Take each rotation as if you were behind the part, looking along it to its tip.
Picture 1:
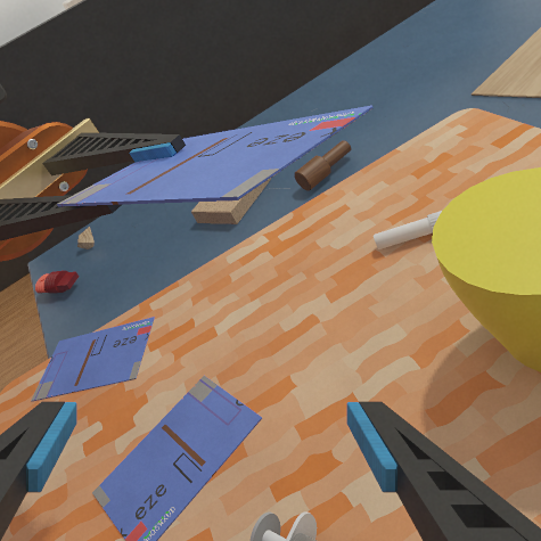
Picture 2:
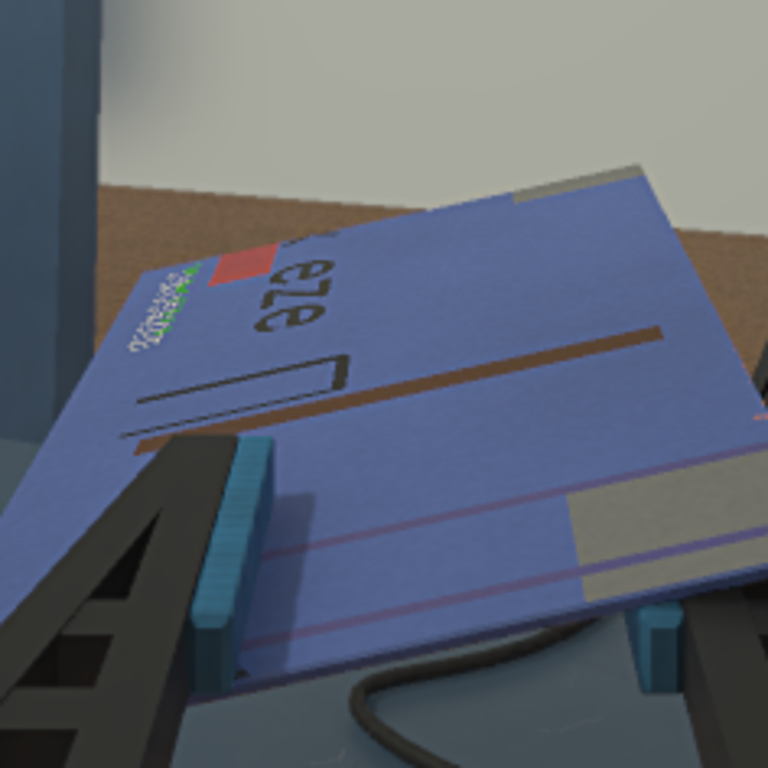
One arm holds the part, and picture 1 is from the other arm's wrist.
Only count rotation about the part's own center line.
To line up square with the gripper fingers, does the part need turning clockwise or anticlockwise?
Clockwise
